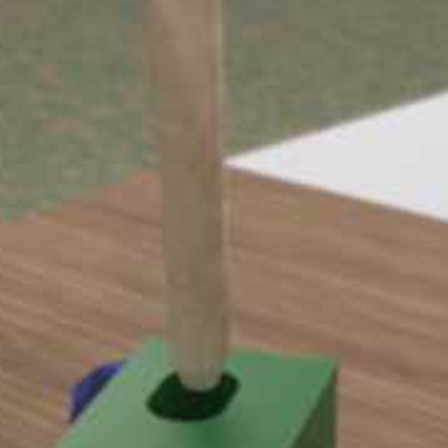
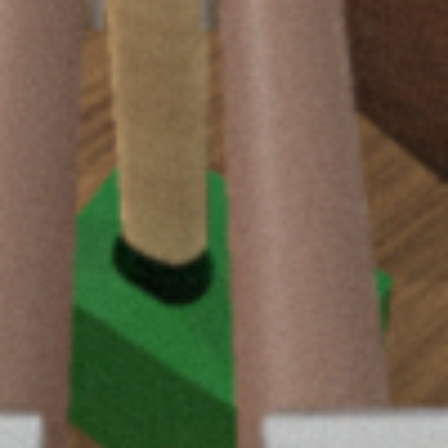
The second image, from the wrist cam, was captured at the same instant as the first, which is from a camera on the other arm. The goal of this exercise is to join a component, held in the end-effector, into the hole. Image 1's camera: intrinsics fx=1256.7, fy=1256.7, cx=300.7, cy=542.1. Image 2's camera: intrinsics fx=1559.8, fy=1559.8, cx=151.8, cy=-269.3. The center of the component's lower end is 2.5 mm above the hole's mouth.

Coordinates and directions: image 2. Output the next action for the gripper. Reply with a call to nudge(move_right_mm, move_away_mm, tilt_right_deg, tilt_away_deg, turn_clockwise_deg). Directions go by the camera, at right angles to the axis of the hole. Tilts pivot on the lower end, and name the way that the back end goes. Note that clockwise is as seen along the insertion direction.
nudge(-0.5, -1.0, -1, 1, 15)
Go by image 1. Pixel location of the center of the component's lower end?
(201, 376)
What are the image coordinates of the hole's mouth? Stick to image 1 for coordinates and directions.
(193, 393)
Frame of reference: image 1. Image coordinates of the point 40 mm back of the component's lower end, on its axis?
(186, 41)
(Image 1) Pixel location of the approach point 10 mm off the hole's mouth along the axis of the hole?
(190, 320)
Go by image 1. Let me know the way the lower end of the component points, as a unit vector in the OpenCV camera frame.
[-0.01, 0.81, 0.59]
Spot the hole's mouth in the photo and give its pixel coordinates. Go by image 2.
(163, 262)
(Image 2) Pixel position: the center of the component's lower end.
(165, 246)
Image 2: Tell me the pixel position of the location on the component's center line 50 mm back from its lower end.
(158, 25)
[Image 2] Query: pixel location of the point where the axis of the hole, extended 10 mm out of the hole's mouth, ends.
(160, 223)
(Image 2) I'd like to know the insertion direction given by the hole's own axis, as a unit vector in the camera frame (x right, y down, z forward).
[0.04, 0.73, 0.68]
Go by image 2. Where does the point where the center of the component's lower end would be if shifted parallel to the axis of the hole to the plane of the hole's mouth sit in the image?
(166, 255)
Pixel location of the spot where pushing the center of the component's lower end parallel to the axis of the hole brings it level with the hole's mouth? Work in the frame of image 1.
(202, 394)
